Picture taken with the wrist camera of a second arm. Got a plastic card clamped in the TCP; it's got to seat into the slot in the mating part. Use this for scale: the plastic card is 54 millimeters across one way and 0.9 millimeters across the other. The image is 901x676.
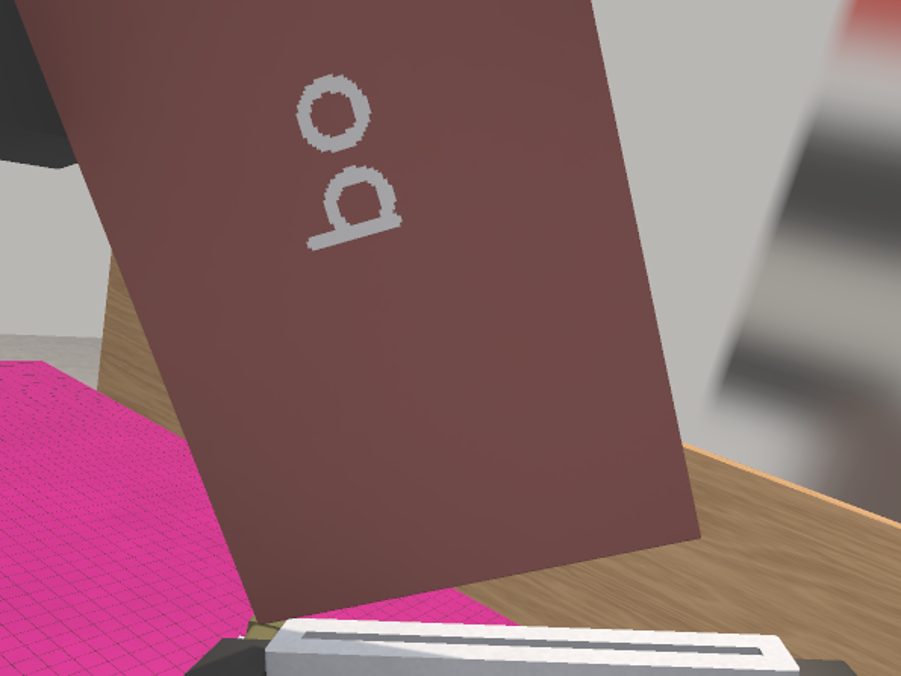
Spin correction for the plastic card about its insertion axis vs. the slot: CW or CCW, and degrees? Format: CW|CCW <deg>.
CCW 4
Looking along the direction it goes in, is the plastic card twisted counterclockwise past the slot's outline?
No.
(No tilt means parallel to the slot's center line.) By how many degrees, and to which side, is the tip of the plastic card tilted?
16° to the right
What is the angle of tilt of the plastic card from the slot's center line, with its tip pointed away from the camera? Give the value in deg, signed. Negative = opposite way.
1
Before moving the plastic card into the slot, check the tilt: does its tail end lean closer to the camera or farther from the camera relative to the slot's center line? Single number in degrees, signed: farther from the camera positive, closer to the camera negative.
-1
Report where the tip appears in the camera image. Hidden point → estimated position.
(469, 583)
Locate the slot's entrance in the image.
(531, 643)
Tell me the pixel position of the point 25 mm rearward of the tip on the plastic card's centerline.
(407, 376)
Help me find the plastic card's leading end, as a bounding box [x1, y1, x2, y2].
[269, 538, 689, 624]
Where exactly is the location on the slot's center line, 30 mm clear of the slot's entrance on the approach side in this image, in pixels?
(539, 394)
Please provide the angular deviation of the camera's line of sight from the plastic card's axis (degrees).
67
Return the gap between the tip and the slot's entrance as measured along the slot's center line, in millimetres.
7.6
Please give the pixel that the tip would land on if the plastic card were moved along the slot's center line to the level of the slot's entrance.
(469, 642)
